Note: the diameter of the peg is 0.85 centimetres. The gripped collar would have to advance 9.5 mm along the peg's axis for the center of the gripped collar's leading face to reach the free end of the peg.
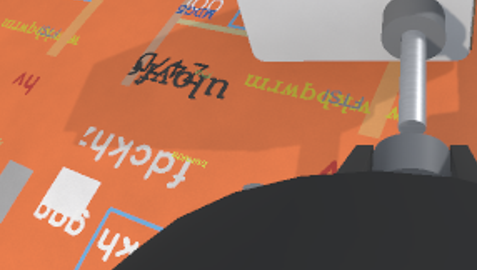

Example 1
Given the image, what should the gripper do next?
It's lined up and straight, so slide it straight on.
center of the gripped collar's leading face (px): (411, 154)
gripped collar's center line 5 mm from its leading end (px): (411, 169)
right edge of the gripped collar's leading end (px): (450, 155)
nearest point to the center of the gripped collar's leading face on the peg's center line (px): (411, 154)
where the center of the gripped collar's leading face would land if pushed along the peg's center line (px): (412, 129)
